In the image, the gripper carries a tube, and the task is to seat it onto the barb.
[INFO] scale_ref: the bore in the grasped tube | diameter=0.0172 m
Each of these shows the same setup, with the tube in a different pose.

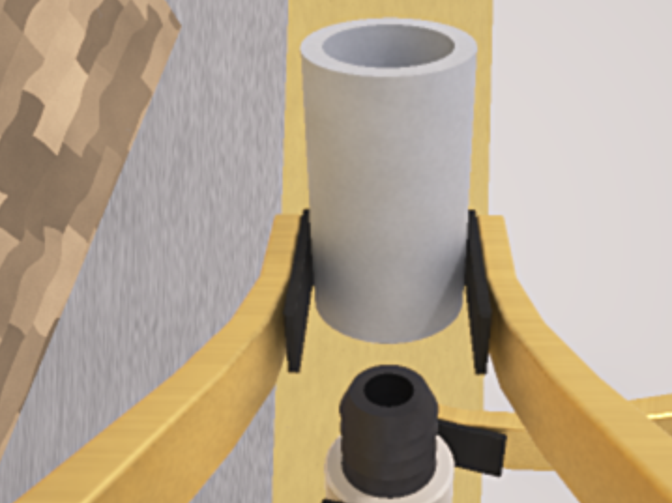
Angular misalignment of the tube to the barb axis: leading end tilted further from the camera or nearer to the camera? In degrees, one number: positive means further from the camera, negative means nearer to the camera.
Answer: 0
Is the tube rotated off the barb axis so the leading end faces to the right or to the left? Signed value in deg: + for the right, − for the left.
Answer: 0
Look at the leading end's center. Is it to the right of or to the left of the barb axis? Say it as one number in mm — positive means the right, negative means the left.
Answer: 0

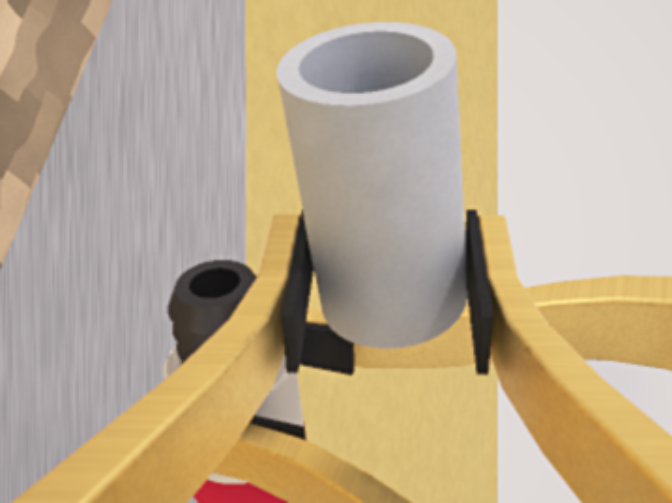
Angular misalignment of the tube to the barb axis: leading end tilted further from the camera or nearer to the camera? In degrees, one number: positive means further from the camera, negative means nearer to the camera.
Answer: 3
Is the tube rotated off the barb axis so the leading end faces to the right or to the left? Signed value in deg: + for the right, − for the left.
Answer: 4
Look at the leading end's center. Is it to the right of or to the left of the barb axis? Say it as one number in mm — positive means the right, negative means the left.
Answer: 28
